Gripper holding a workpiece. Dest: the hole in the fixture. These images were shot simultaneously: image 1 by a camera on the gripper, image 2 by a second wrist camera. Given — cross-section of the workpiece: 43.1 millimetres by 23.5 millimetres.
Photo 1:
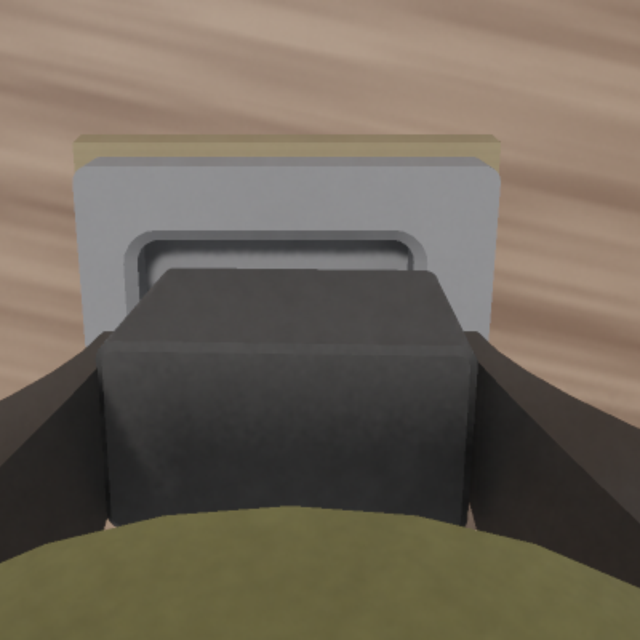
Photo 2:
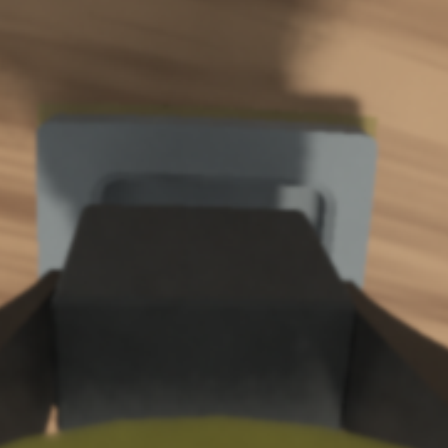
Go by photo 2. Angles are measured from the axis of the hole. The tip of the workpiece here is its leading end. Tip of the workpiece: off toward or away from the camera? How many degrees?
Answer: Toward, 2°

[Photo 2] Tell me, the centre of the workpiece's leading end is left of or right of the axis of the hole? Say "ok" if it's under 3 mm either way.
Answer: Left

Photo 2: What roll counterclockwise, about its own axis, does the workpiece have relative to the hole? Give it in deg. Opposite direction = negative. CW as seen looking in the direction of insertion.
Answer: 0

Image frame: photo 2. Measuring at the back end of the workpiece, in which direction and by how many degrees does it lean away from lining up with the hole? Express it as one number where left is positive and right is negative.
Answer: -3°
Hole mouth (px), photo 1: [275, 320]
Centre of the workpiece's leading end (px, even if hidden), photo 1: [299, 340]
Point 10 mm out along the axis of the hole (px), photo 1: [274, 338]
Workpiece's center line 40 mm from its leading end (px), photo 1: [286, 430]
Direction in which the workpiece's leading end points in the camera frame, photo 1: [0.05, -0.31, 0.95]
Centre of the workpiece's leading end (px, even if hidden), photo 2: [192, 263]
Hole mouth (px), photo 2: [211, 248]
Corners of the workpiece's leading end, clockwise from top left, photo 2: [85, 207], [302, 212], [292, 316], [87, 312]
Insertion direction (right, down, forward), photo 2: [0.00, -0.38, 0.92]
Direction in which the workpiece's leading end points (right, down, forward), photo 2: [-0.04, -0.42, 0.91]
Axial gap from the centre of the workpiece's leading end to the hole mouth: 10 mm
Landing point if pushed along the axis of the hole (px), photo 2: [193, 246]
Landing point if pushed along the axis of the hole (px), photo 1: [298, 322]
